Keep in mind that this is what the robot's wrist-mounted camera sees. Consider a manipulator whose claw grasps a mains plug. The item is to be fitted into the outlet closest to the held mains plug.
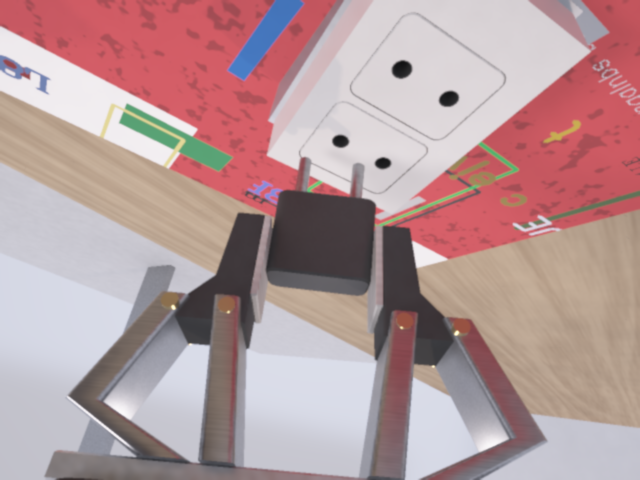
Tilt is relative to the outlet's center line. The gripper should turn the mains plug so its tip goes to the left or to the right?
So the tip goes to the left.
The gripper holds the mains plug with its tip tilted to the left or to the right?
The tip is tilted to the right.
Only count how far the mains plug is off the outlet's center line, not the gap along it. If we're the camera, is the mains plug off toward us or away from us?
toward us
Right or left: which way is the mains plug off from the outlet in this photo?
It's off to the left.
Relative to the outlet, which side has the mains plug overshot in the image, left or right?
Left
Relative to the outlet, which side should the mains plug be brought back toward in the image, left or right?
Right
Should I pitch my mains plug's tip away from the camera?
Yes.
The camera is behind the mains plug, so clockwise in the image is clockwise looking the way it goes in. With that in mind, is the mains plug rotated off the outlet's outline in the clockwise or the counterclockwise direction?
It's rotated off in the counterclockwise direction.
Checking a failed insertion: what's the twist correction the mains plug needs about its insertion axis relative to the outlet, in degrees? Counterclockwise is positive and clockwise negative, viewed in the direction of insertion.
-28°
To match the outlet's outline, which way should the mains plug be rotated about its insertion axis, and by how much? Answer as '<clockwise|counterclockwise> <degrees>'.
clockwise 28
